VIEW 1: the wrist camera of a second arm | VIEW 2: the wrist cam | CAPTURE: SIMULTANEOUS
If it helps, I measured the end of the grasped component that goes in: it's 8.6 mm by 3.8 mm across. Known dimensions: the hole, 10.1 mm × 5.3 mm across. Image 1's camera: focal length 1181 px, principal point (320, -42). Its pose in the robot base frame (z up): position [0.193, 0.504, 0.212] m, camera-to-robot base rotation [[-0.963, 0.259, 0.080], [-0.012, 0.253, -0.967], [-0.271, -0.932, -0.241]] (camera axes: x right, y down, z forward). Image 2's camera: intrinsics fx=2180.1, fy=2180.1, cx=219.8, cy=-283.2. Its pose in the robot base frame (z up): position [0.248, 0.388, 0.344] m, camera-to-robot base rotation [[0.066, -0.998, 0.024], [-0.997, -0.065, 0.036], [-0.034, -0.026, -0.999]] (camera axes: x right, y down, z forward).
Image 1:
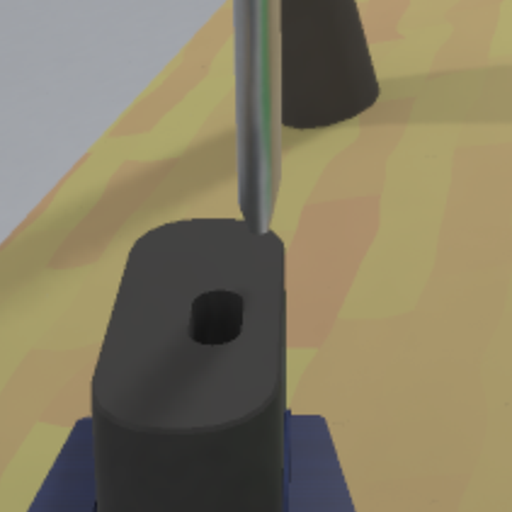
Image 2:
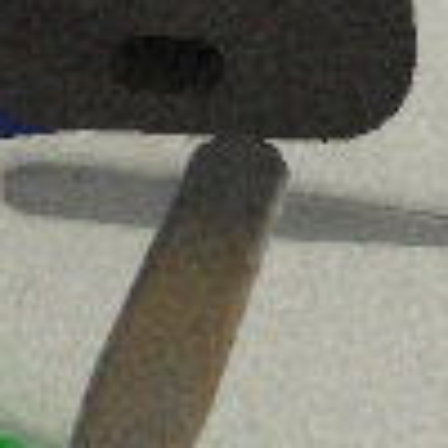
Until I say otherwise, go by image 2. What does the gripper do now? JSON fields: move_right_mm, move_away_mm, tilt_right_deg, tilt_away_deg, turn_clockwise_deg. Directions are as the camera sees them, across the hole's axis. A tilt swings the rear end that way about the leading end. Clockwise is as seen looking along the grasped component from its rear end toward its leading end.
{"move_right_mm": -8.0, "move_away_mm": -3.5, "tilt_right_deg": 8, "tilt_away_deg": -1, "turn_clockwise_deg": -8}
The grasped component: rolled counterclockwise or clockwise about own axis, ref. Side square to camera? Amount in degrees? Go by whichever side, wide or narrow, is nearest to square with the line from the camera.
Counterclockwise, 10 degrees
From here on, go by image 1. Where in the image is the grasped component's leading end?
(260, 219)
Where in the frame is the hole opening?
(216, 316)
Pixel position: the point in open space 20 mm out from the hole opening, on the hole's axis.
(211, 132)
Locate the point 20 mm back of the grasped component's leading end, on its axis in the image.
(258, 50)
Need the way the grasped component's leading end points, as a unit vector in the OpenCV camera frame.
[-0.01, 0.92, 0.38]
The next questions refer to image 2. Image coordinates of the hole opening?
(166, 65)
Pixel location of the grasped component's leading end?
(249, 148)
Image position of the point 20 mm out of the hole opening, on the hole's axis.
(147, 167)
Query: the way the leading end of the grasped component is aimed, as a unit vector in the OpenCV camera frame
[0.19, -0.24, 0.95]
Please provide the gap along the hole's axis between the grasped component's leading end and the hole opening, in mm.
6.8 mm
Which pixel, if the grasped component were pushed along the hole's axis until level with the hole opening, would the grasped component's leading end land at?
(251, 115)
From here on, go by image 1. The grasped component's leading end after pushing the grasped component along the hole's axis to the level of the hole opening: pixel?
(261, 277)
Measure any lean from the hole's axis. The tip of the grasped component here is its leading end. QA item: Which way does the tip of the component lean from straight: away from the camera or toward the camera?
The tip leans 8° away from the camera.
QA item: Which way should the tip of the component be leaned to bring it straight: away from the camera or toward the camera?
The tip should be leaned 8° toward the camera.
